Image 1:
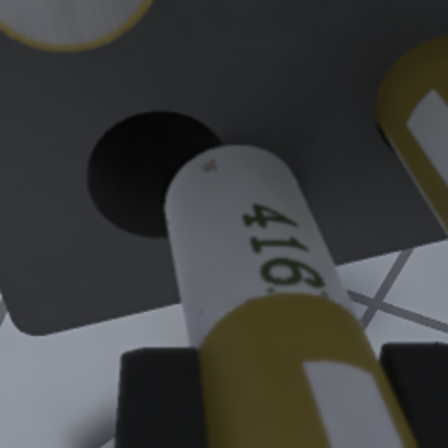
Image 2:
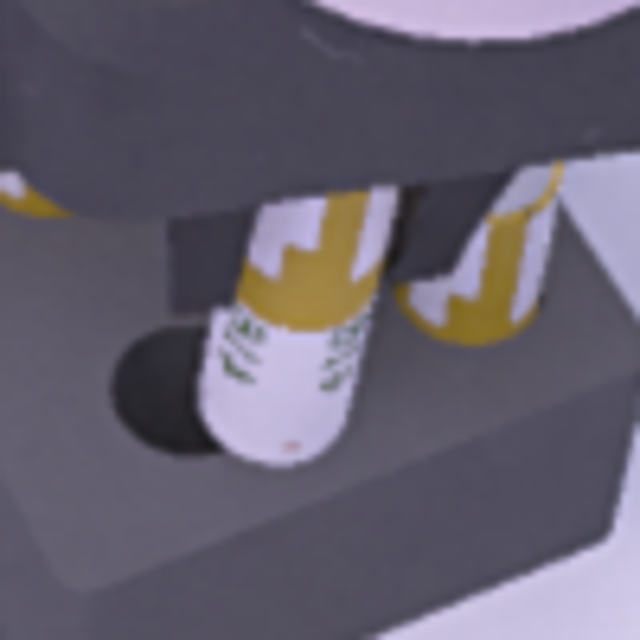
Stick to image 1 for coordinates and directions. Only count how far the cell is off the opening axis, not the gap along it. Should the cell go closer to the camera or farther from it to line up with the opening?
Closer
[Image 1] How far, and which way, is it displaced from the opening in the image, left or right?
7 mm right
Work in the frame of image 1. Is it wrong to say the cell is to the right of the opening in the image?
No
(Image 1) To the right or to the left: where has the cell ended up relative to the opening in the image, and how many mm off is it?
To the right, 7 mm
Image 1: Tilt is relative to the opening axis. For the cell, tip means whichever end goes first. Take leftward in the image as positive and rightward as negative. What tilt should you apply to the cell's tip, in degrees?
-3°
